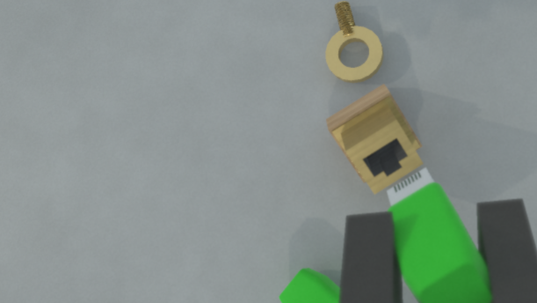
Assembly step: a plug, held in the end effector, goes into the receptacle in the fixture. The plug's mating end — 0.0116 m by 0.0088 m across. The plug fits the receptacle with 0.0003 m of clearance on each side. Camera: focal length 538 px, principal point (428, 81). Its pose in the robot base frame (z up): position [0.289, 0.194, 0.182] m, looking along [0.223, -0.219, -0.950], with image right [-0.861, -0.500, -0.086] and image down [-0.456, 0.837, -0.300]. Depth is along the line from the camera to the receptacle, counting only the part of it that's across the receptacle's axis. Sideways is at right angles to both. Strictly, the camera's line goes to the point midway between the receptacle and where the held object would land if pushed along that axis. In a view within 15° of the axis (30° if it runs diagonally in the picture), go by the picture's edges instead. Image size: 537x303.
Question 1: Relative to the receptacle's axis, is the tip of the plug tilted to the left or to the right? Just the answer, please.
Right
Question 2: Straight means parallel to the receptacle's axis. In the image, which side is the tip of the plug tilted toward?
Right
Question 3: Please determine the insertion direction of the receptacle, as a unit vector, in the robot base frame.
[0.53, -0.28, -0.80]
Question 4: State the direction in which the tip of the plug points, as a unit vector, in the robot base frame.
[0.48, -0.29, -0.83]
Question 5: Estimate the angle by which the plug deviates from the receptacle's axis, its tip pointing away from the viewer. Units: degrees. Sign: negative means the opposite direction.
2.6
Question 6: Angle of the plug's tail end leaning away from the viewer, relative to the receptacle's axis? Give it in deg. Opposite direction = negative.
-2.6
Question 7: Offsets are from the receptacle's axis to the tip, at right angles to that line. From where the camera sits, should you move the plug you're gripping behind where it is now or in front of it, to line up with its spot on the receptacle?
Behind
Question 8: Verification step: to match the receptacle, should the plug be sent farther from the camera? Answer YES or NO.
YES
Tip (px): (412, 188)
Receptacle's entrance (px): (385, 157)
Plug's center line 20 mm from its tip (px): (427, 225)
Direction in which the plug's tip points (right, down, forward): [-0.19, -0.22, 0.96]
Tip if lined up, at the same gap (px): (403, 196)
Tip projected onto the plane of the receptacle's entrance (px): (393, 151)
